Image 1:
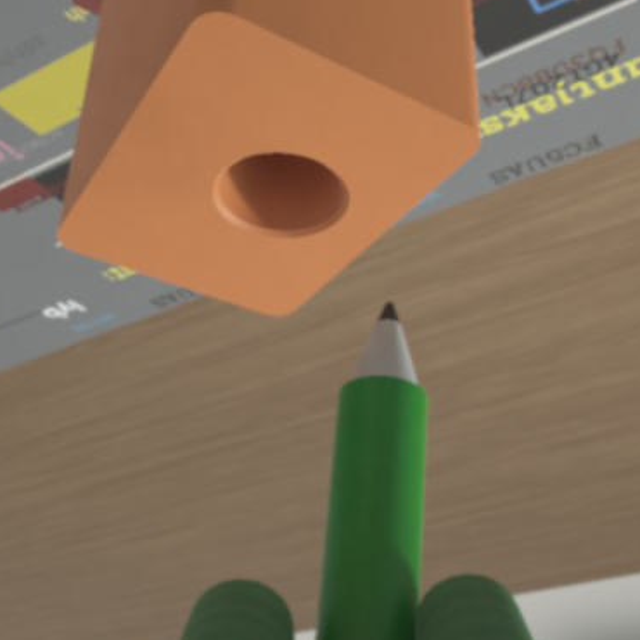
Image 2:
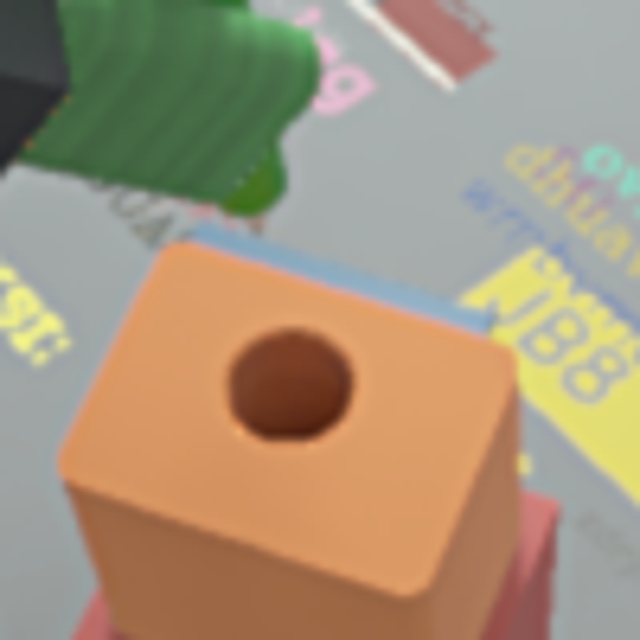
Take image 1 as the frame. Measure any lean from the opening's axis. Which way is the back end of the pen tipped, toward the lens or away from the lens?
Toward the lens
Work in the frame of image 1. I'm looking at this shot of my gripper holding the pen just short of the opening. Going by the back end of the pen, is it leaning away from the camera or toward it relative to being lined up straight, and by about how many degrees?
Toward the camera, 2°
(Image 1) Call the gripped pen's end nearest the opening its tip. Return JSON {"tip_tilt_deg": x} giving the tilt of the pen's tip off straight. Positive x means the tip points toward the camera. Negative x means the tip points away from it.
{"tip_tilt_deg": -2}
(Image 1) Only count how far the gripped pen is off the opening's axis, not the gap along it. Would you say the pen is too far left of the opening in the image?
No
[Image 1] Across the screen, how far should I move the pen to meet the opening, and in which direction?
12.3 mm to the left
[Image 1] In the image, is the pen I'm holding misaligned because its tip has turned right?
Yes
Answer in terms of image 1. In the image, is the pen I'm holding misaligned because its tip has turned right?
Yes
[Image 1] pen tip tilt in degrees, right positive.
4
